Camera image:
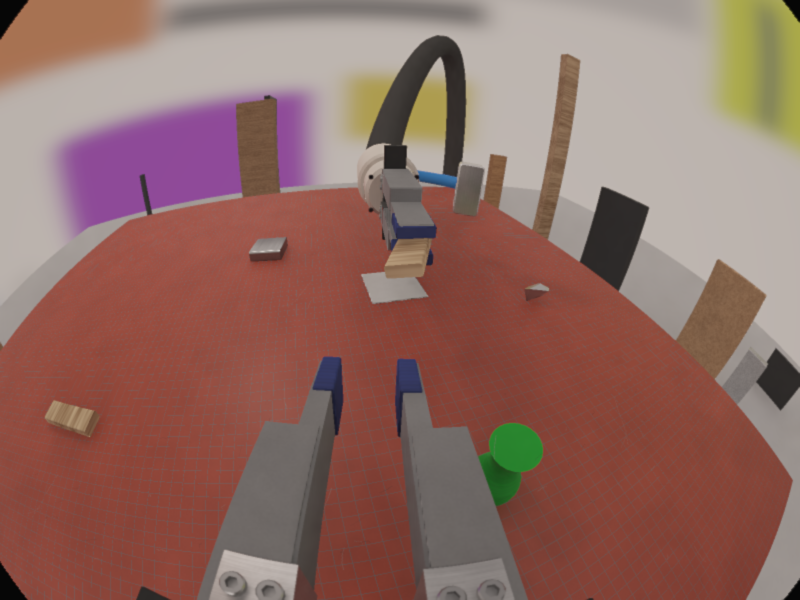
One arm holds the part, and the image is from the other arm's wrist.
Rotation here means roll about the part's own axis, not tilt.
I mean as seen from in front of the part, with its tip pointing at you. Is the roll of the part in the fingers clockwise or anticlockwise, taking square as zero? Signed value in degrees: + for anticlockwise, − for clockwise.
13

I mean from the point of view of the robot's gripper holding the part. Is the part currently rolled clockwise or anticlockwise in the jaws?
clockwise

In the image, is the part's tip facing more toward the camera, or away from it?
toward

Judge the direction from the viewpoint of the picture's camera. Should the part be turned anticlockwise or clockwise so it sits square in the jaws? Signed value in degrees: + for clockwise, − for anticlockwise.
13

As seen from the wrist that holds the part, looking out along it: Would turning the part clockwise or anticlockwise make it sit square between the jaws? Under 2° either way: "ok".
anticlockwise
